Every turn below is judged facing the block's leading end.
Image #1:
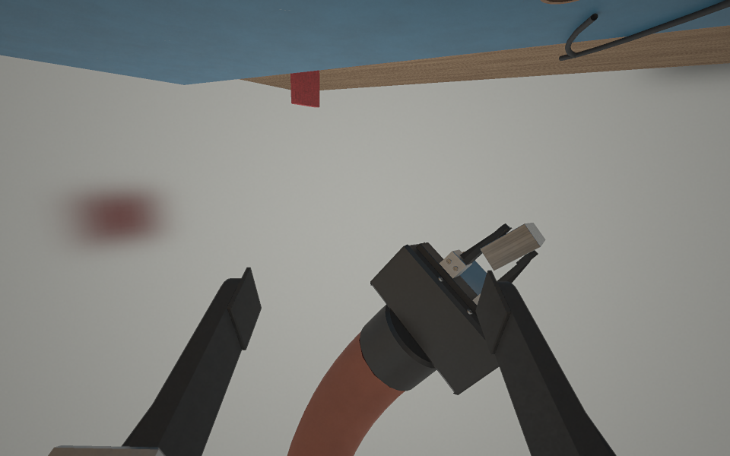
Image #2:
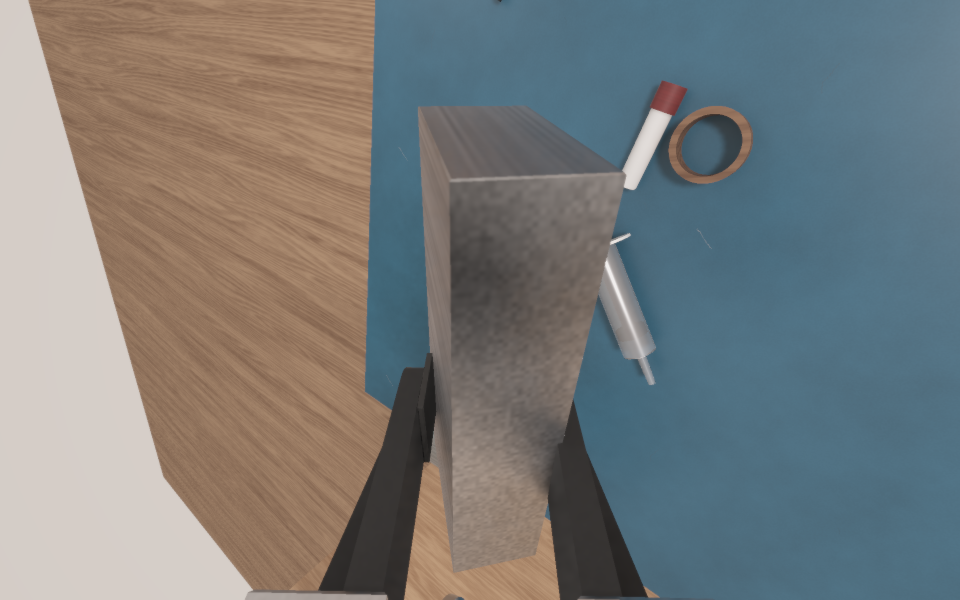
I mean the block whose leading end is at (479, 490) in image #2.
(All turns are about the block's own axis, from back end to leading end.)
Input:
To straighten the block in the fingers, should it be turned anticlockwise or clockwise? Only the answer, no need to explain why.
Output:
anticlockwise
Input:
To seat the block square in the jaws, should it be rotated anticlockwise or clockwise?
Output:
anticlockwise
